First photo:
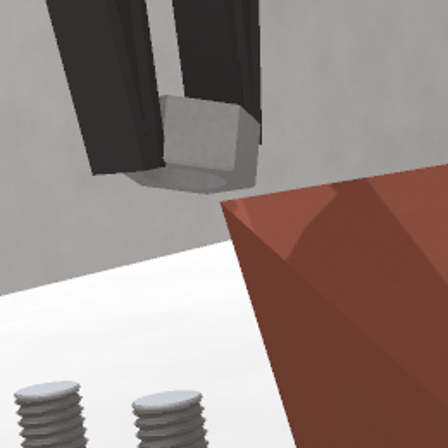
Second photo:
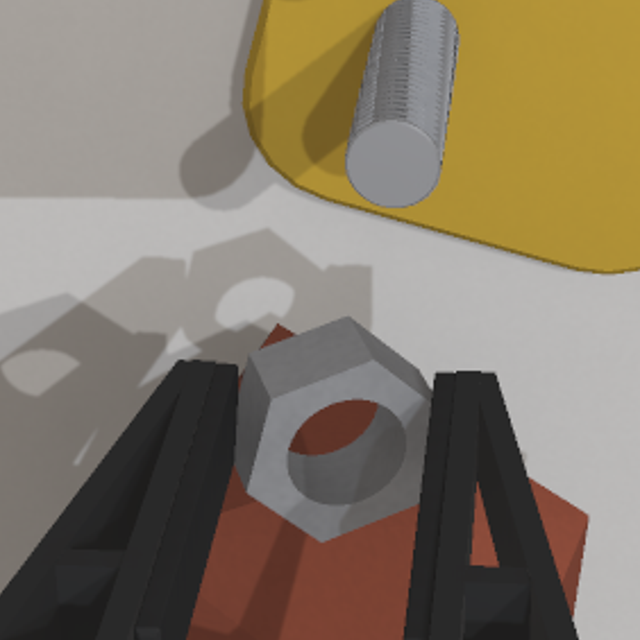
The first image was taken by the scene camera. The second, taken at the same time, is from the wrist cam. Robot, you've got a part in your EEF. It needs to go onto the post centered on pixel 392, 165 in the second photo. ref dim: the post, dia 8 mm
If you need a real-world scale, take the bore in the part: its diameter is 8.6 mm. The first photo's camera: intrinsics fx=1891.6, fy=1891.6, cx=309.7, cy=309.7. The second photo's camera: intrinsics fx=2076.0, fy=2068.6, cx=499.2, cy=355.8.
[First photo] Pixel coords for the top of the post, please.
(166, 397)
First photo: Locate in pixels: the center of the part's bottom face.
(185, 178)
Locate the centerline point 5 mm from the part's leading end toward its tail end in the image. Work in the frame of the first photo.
(189, 131)
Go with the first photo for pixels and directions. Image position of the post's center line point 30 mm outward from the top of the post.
(128, 121)
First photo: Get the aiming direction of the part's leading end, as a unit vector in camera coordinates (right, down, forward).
[-0.08, 0.98, -0.15]
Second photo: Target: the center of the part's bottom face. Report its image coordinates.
(321, 404)
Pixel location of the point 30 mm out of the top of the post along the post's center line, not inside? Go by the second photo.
(358, 344)
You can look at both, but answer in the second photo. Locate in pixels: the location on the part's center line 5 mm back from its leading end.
(340, 439)
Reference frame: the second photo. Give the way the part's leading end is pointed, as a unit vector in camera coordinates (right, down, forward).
[-0.33, -0.48, 0.81]
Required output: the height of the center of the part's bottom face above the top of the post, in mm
23.8 mm
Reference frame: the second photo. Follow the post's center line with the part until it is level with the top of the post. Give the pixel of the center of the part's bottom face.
(352, 259)
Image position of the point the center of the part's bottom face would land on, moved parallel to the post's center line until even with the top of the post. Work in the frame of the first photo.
(215, 404)
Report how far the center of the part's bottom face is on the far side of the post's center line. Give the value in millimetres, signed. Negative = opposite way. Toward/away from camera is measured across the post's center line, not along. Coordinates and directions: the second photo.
8.9
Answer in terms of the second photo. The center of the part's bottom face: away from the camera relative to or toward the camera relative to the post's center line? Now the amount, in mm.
Away, 8.9 mm
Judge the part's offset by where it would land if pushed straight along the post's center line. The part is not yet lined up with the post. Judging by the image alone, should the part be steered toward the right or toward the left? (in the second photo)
Toward the right
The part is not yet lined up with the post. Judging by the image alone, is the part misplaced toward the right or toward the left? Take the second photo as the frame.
Toward the left
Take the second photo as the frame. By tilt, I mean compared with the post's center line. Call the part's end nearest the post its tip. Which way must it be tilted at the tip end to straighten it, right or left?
right
